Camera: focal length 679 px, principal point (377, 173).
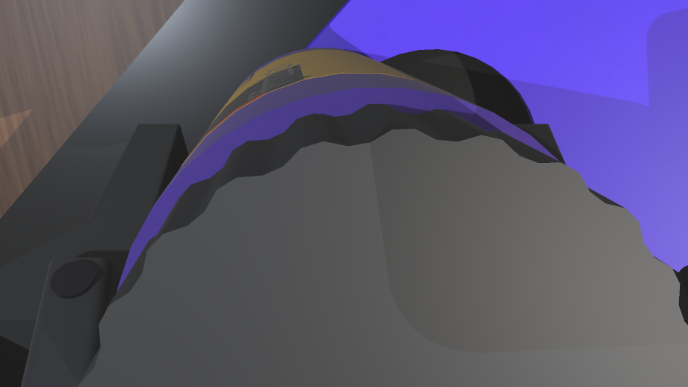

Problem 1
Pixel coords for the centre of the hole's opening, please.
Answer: (430, 159)

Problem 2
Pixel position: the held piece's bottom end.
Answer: (323, 154)

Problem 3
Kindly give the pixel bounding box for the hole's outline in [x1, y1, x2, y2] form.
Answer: [322, 49, 538, 261]

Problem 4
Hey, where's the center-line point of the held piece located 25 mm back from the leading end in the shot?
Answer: (331, 182)

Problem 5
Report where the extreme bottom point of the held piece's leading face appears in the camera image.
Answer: (324, 244)

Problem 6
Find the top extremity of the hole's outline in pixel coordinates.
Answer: (432, 49)

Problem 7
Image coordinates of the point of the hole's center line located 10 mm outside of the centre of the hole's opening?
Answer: (434, 169)

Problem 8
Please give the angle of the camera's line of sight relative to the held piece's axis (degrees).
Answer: 11

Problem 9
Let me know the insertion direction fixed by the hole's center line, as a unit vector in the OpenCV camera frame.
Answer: [0.00, -0.22, 0.98]

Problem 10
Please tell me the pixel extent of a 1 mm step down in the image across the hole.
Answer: 4.8

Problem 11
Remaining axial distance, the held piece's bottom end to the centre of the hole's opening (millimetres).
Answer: Hard to tell from nearly end-on: about 0 to 12 mm. A look from the side would settle it.

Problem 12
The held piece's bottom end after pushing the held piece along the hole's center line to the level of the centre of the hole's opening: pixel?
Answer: (324, 151)

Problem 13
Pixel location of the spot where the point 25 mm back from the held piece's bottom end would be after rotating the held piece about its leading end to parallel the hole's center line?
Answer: (311, 182)

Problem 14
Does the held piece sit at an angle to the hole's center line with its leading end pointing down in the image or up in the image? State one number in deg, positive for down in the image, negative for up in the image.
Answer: 0

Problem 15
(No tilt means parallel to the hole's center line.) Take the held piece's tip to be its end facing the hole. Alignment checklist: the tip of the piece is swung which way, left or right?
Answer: left

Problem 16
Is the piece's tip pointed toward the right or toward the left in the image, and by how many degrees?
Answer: Toward the left, 8°

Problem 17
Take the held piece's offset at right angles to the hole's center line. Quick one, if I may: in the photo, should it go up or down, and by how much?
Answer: Down, 2 mm
